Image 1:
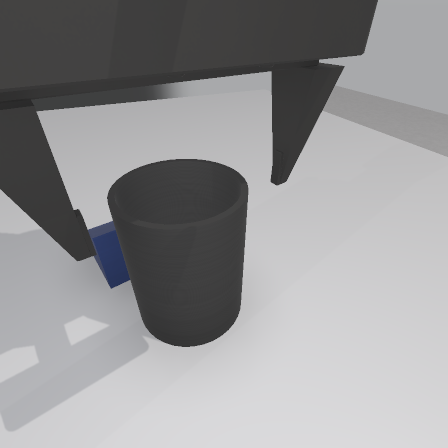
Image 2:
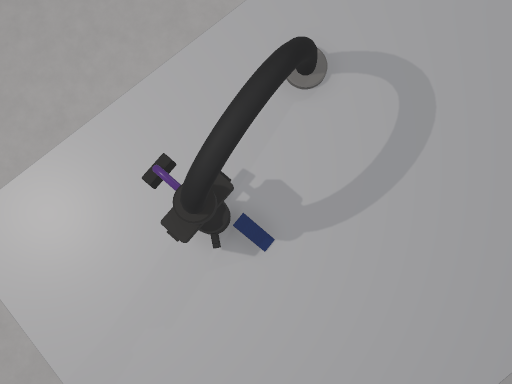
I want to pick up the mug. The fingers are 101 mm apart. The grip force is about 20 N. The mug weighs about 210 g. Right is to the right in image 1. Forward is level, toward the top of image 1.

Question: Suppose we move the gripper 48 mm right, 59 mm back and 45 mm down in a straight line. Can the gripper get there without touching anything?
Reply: Yes.
